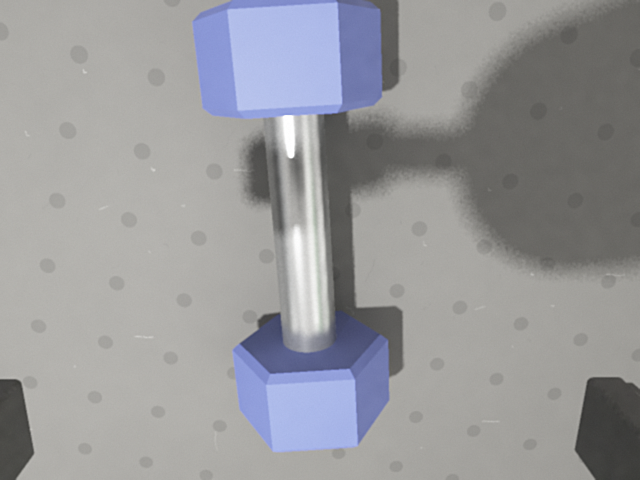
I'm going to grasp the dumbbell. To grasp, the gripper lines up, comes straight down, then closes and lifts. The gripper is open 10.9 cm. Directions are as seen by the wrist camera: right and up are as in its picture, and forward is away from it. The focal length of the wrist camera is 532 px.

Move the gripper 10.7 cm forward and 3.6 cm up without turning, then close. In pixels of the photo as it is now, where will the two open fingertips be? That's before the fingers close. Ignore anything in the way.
[177, 236] and [450, 237]

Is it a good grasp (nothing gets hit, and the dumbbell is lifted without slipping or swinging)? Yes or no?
No
